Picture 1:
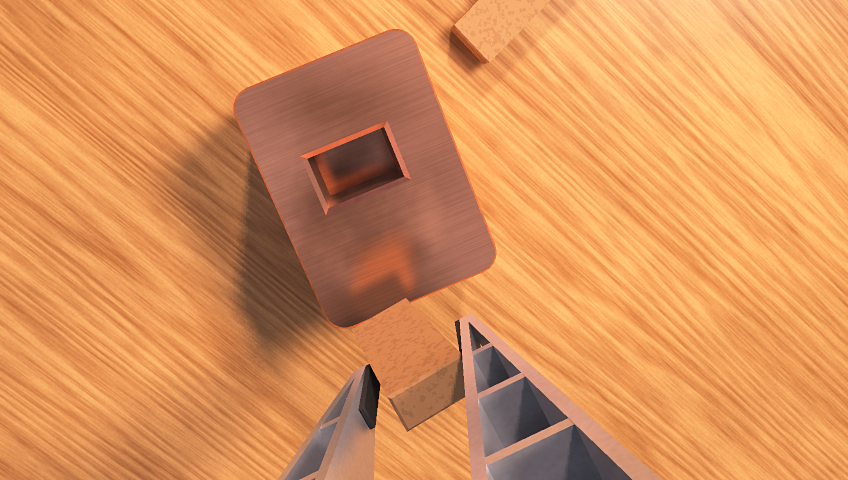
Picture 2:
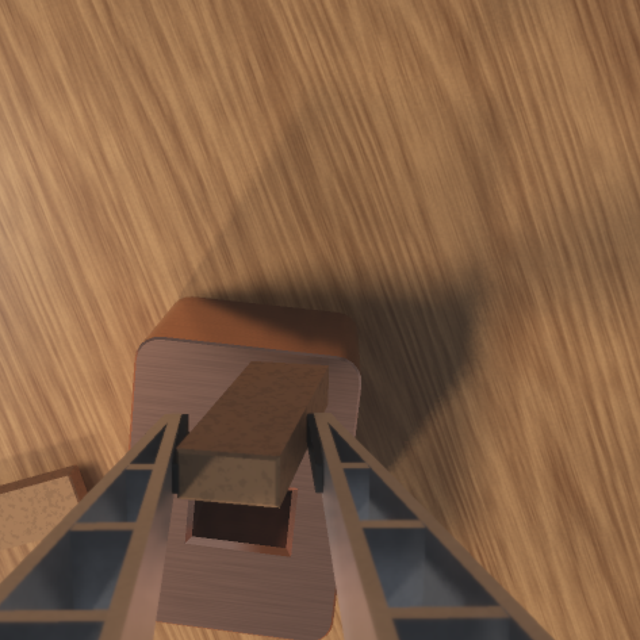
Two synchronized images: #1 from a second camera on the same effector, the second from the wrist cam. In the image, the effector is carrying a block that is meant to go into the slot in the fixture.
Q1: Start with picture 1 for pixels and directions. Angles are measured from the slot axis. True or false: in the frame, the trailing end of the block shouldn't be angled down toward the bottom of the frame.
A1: False
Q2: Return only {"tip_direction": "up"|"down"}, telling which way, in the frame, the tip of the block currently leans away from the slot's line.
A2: {"tip_direction": "down"}
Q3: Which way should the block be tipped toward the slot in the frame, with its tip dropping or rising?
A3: rising
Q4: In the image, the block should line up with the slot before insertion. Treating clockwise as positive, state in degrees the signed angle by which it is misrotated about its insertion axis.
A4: -5°
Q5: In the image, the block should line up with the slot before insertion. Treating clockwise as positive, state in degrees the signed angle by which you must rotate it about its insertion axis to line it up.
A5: +5°
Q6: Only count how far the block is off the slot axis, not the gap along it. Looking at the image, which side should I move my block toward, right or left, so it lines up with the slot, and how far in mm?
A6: Left, 7 mm
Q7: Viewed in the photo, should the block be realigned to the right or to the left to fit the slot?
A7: Left
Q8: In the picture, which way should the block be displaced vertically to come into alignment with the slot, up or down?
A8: Up
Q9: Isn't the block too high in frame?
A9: No
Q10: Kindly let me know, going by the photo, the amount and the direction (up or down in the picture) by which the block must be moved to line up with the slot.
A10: Up, 39 mm
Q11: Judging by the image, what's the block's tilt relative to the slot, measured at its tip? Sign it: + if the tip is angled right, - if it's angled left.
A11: -7°
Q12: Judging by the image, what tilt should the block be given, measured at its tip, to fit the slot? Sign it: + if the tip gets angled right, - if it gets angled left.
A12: 7°
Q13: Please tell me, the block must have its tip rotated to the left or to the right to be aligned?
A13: To the right.
